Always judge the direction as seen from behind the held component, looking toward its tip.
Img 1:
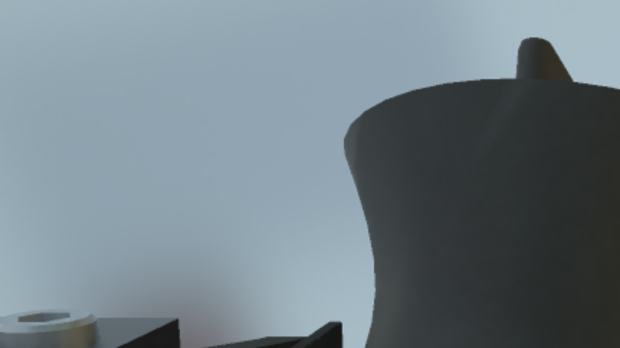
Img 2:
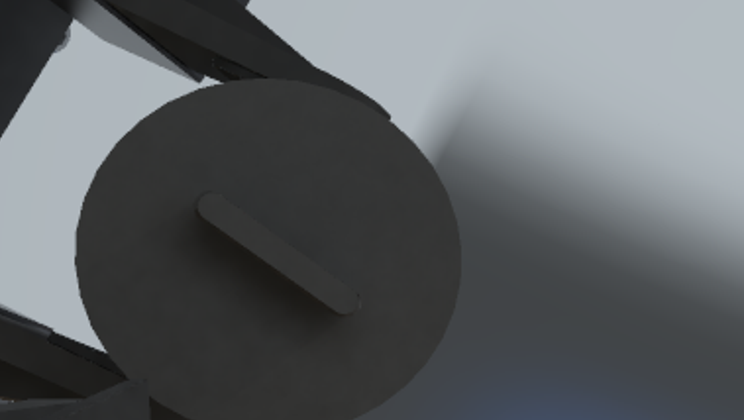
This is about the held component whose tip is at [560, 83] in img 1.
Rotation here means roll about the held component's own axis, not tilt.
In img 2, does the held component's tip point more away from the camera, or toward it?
toward
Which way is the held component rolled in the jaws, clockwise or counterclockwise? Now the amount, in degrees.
9 deg counterclockwise
